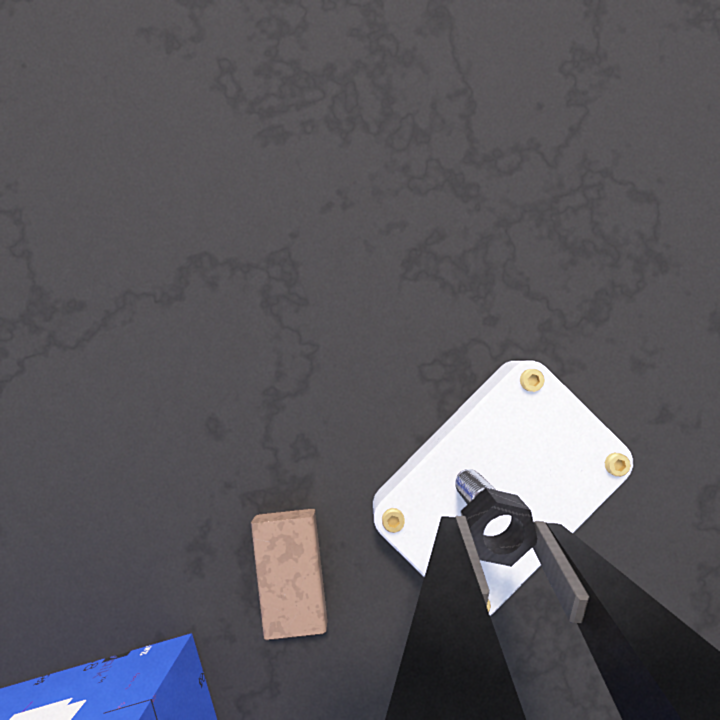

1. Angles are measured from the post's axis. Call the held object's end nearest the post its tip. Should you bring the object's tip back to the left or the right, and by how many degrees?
The right, 4°
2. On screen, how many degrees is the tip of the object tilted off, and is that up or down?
9°, up
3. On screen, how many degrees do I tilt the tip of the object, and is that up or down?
9°, down
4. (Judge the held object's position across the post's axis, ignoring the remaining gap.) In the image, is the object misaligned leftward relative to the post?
Yes
